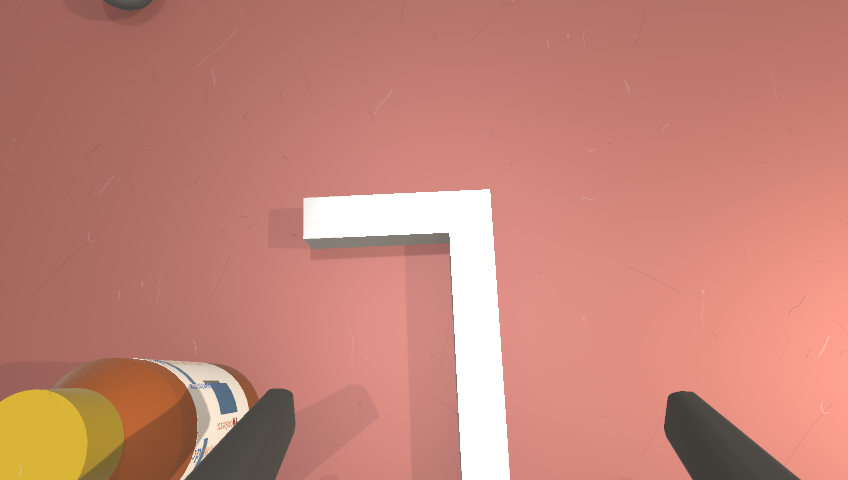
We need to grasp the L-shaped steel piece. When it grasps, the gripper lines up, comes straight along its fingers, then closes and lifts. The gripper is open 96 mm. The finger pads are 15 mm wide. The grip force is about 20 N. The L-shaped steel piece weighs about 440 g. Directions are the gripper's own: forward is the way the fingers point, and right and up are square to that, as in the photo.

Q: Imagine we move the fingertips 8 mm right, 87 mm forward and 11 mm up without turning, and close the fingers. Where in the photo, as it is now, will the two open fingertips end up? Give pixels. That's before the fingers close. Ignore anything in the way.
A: [365, 262] and [607, 262]

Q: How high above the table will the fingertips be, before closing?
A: 18 mm

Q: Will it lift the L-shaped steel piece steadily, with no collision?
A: Yes

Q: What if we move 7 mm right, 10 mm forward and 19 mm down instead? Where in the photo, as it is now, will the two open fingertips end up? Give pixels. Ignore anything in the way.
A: [333, 447] and [671, 450]

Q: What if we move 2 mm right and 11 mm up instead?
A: [298, 373] and [677, 375]
